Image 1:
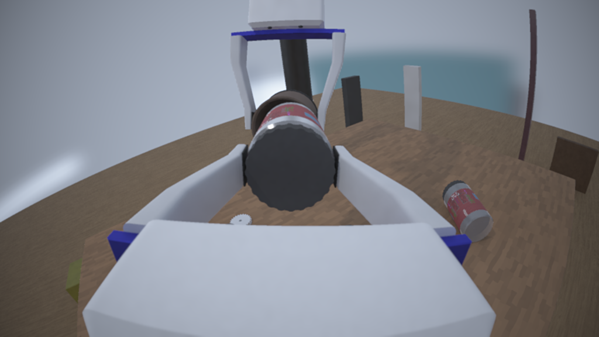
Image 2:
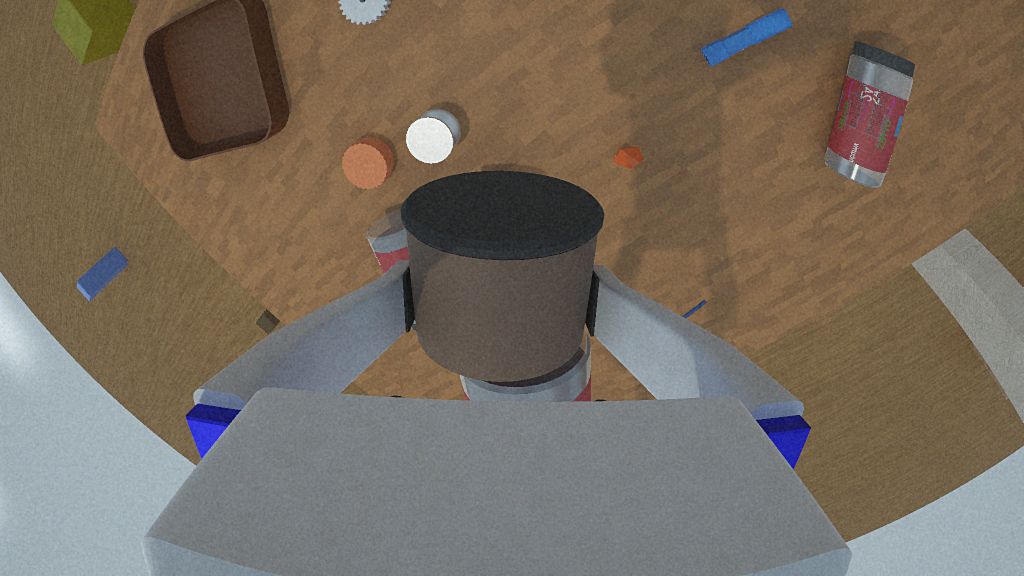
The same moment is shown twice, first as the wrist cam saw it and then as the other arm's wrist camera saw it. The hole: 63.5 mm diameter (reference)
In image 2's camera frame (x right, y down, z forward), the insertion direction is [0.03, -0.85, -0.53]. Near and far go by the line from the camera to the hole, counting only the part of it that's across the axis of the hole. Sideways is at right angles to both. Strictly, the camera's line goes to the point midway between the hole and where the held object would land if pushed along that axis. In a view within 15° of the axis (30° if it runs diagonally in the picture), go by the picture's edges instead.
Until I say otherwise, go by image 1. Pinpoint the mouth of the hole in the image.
(282,128)

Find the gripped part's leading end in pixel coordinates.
(290,130)

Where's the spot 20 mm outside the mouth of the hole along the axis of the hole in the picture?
(279,133)

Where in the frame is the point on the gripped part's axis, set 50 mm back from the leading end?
(290,143)

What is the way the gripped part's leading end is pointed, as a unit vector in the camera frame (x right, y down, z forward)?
[-0.03, -0.36, 0.93]

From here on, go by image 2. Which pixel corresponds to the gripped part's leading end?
(522,343)

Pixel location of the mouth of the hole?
(500,323)

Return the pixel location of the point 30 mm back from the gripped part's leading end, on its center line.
(528,392)

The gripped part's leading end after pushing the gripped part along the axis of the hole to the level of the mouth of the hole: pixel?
(523,324)

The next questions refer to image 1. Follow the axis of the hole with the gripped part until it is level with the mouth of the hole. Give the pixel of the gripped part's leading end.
(292,128)

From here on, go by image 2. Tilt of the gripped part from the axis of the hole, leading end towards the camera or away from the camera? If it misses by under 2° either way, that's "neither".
neither

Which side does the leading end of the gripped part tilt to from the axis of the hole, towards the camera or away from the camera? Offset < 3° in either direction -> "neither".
neither

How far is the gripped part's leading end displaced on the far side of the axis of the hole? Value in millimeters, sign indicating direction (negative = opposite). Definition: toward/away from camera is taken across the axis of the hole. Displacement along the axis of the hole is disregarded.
0

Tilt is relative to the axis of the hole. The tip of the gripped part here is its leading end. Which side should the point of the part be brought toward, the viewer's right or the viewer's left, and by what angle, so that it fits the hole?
The viewer's right, 8°

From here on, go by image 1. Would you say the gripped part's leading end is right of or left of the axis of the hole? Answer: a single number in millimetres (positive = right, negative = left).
8

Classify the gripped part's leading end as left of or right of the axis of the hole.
Right

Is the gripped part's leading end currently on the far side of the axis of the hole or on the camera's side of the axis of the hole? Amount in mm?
Camera's side, 6 mm

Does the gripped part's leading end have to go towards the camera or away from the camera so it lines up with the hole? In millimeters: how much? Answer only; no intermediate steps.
Away, 6 mm
